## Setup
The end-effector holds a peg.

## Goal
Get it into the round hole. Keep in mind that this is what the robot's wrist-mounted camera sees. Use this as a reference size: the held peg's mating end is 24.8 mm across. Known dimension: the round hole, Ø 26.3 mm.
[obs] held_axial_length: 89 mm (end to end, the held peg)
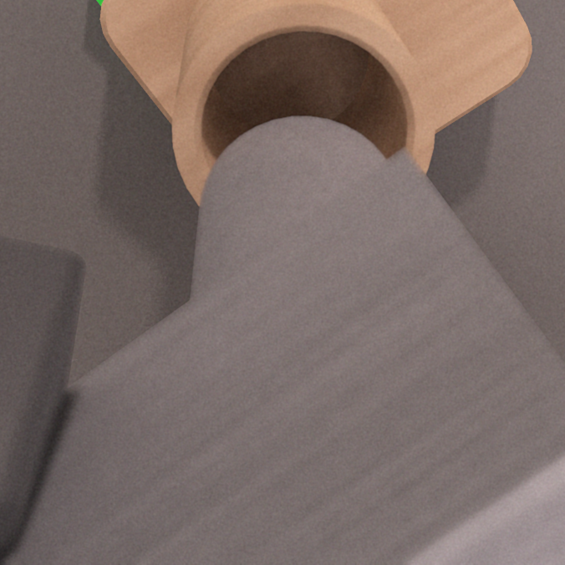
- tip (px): (302, 216)
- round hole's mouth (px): (306, 136)
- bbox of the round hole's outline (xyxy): [200, 32, 407, 230]
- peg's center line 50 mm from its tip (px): (349, 414)
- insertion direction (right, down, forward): [-0.16, -0.45, 0.88]
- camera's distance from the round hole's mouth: 12.4 cm
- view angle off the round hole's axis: 20°
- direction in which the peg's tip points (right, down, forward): [-0.16, -0.34, 0.93]
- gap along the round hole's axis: 8 mm
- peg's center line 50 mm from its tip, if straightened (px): (347, 479)
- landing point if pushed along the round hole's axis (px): (298, 191)
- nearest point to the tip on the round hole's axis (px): (311, 158)
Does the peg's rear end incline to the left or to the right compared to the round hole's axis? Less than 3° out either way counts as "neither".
neither
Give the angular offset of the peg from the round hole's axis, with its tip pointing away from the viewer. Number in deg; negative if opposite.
7
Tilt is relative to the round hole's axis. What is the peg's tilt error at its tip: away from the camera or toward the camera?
The tip is off by 7° away from the camera.
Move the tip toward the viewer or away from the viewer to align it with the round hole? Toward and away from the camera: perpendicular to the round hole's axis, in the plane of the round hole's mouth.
toward
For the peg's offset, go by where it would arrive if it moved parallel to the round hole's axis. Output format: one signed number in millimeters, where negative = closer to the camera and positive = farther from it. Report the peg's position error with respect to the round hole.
7
